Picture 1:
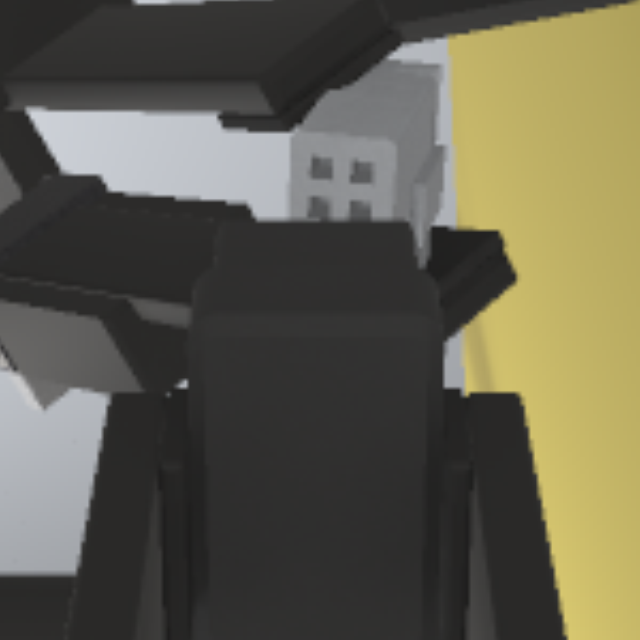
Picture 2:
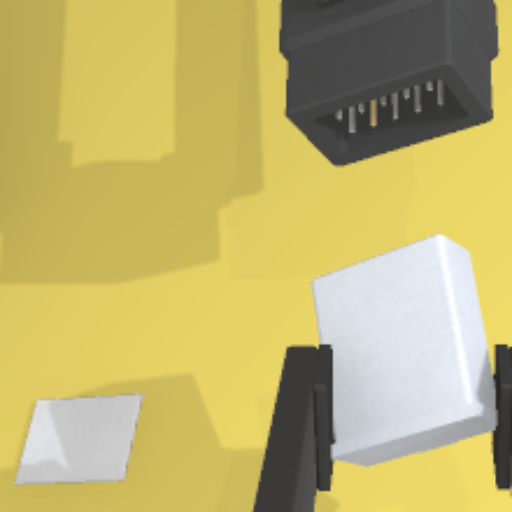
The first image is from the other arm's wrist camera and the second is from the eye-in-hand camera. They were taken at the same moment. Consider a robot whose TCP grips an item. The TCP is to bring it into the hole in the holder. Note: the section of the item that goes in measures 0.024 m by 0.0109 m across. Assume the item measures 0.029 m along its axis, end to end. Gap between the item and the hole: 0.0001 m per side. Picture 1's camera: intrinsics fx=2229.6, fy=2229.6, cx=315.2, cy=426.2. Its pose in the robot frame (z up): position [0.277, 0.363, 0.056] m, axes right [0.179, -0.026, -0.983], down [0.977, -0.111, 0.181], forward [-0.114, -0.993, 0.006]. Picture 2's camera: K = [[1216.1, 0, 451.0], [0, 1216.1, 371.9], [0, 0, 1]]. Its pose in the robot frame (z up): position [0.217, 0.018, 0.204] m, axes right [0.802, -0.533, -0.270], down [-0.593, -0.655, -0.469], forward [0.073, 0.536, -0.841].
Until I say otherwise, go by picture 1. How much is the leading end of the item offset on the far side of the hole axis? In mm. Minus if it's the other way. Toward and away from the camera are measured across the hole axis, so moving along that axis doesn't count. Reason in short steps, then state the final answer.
Picture 1: leading end at (337, 249), hole at (315, 373)
Picture 2: leading end at (389, 265), hole at (389, 118)
Let g be the gap along the axis, d the offset away from picture 1's camera, and s the offset to the right in picture 1
s ≈ 2.3 mm
In picture 1 it looks 12.8 mm out along the axis: 0.44 g - 0.9 d + 0.01 s = 12.8
In picture 2 it looks 22.9 mm out along the axis: 0.8 g - 0.27 d + 0.53 s = 22.9
Solving: g = 26.7 mm, d = -1.1 mm
So: -1.1

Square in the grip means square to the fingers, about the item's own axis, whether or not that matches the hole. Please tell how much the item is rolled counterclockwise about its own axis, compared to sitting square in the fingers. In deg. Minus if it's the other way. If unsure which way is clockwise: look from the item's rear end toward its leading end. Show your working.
Across its leading end, its midline runs from (285, 243) to (389, 254)
Square in the fingers, that would run from (290, 267) to (385, 230)
So it's rolled about 28° counterclockwise
So: 28

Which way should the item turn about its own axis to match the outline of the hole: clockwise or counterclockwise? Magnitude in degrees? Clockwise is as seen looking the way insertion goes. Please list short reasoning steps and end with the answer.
Across its leading end, its midline runs from (285, 243) to (389, 254)
Matched to the hole, that would run from (285, 245) to (389, 252)
So it's rolled about 2° counterclockwise
So: Clockwise, 2°

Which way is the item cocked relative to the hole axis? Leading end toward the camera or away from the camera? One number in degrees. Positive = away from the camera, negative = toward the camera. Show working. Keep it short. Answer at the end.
Leading end at (337, 249)
20 mm back along its center line: (370, 192)
If it were straight, that would be at (335, 179)
The difference has a component of 12.3 px away from the camera
At about 8.48 px/mm, that's 12.3 / 8.48 = 1.5 mm
Its rear end leans asin(1.5 / 20) = 4° that way, so its leading end points toward the camera
So: -4
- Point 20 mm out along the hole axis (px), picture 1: (315, 286)
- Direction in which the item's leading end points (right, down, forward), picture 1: [-0.19, 0.38, -0.90]
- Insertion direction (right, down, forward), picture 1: [0.00, 0.46, -0.89]
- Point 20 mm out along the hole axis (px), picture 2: (390, 221)
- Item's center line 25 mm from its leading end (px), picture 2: (415, 415)
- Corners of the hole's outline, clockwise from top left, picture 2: (309, 120), (441, 78), (470, 116), (342, 155)
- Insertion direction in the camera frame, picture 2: [-0.03, -0.91, 0.42]
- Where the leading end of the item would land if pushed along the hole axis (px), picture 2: (389, 127)
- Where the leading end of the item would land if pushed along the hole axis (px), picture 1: (340, 361)

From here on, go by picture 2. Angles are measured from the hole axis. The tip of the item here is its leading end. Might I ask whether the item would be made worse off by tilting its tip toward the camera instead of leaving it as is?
Yes

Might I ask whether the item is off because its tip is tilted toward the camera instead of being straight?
Yes

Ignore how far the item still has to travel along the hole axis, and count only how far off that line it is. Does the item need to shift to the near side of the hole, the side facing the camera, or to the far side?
near
